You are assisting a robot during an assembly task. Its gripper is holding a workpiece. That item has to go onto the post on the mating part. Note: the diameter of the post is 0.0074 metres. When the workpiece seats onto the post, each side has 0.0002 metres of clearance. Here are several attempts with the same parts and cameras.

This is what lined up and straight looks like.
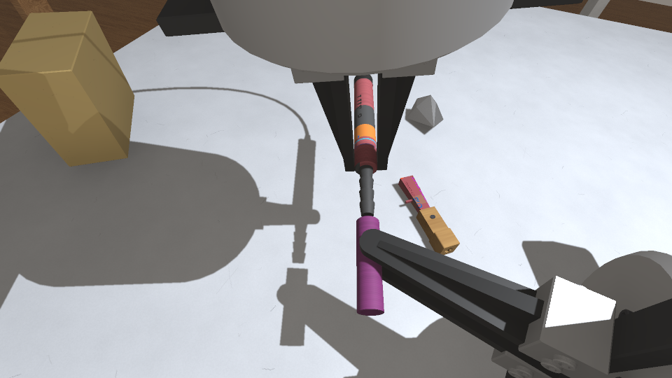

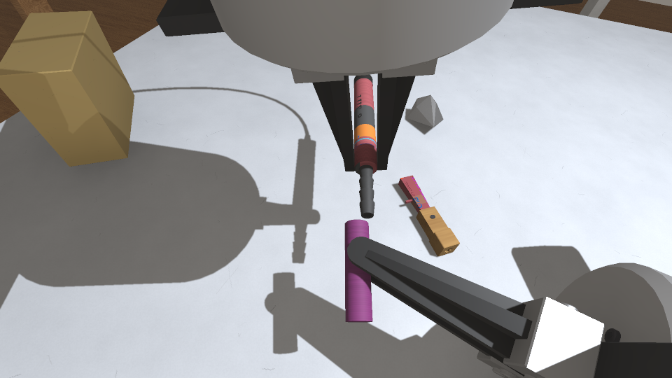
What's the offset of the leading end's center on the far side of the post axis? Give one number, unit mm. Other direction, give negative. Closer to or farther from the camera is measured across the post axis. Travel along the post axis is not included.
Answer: -4
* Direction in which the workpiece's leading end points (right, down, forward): [0.00, -0.90, 0.43]

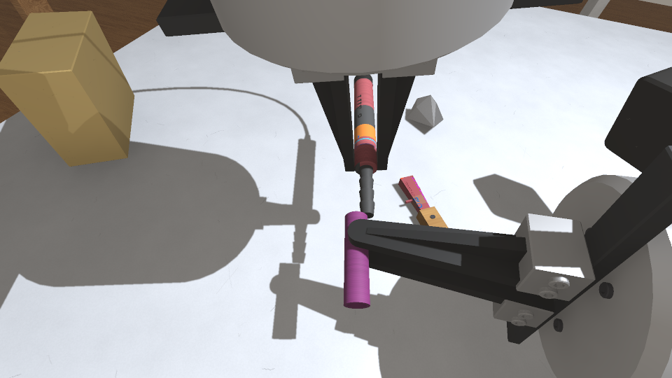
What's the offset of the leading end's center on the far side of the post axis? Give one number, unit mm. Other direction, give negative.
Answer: 0
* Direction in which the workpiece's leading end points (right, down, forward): [0.02, -0.83, 0.56]

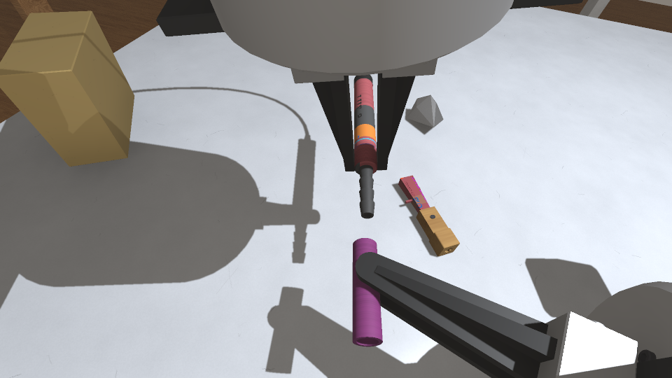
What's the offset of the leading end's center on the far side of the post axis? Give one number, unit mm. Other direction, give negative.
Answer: 0
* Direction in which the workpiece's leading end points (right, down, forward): [0.03, -0.73, 0.68]

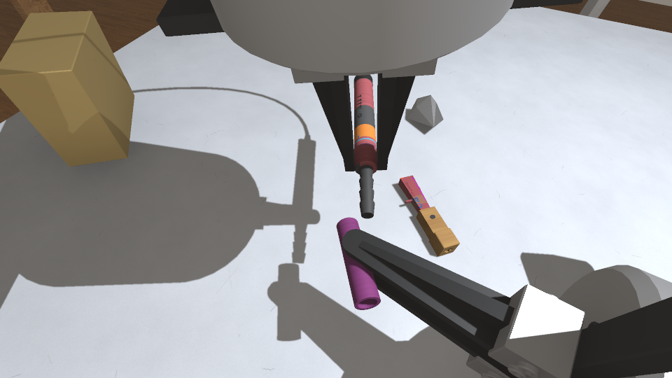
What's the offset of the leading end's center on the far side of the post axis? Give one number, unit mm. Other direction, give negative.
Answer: 6
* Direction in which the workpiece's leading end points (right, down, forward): [-0.18, -0.69, 0.70]
